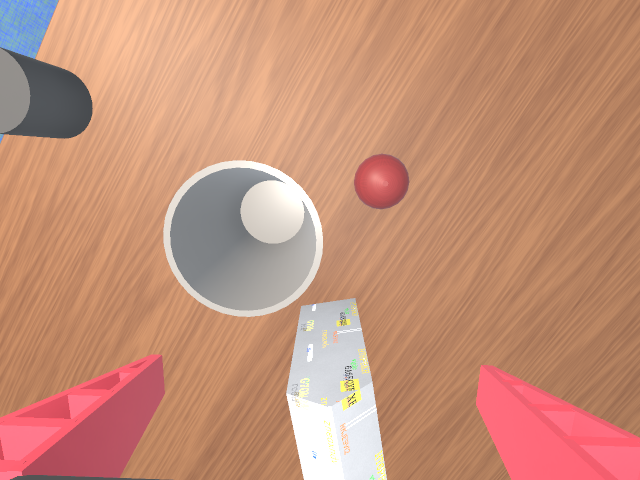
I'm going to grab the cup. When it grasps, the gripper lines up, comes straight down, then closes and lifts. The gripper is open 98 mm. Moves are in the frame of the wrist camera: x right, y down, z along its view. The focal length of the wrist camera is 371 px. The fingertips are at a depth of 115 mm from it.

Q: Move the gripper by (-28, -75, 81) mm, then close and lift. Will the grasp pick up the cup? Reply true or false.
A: false
